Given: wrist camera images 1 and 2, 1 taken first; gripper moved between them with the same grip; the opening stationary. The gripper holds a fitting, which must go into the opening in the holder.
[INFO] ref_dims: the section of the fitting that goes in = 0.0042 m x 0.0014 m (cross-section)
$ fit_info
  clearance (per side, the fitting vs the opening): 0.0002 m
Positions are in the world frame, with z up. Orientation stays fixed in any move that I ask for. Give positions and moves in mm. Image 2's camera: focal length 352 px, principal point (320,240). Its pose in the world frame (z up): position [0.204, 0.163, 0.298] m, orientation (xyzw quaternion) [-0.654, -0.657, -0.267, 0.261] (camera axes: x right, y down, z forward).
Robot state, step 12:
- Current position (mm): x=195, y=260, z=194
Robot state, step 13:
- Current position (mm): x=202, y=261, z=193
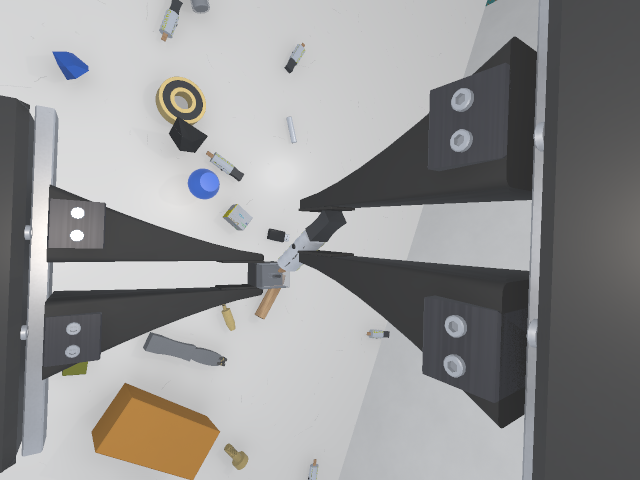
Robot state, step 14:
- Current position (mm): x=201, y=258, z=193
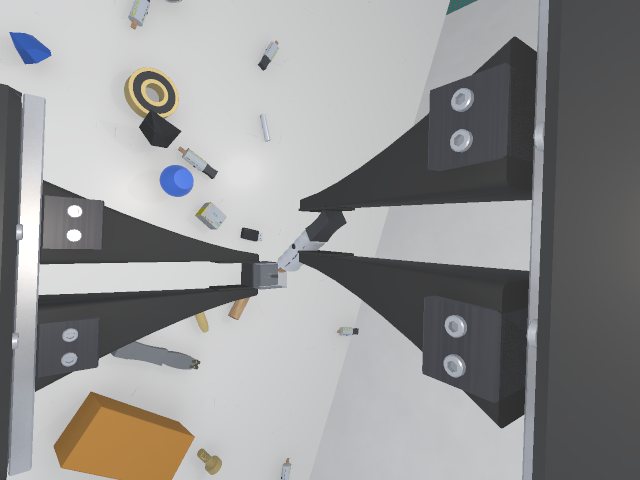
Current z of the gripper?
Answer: 193 mm

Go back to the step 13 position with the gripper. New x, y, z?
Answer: x=202, y=261, z=193
